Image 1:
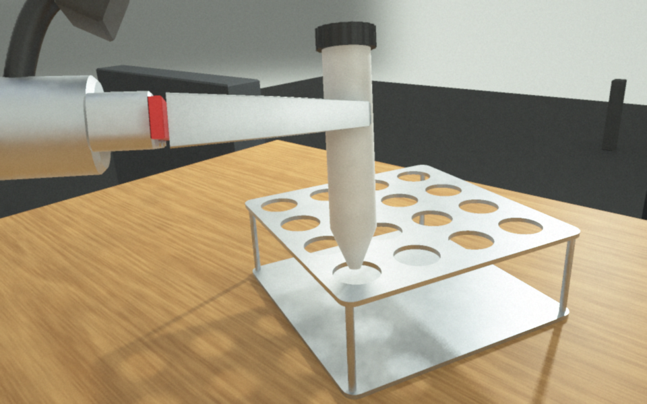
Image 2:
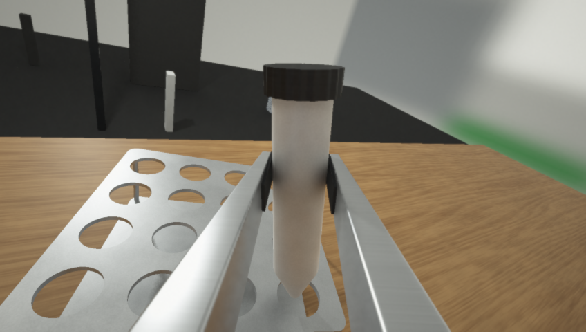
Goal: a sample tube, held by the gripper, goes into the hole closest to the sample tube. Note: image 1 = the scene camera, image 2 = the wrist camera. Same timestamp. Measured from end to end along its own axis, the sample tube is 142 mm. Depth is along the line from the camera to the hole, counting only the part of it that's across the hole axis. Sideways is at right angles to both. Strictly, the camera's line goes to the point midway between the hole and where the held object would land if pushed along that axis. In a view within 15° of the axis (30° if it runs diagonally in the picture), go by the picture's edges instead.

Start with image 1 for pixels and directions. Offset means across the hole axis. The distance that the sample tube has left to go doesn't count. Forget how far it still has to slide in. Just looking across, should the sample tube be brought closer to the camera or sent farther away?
closer
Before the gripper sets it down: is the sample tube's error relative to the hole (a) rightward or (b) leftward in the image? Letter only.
b
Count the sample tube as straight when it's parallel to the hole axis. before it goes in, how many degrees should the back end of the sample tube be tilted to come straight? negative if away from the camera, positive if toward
+14°
